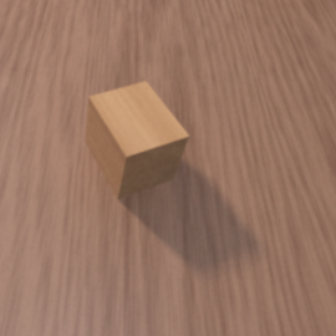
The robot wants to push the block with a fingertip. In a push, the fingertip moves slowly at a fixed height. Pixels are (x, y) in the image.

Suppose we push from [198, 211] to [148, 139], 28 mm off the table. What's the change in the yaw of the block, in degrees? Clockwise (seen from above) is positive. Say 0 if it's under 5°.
0
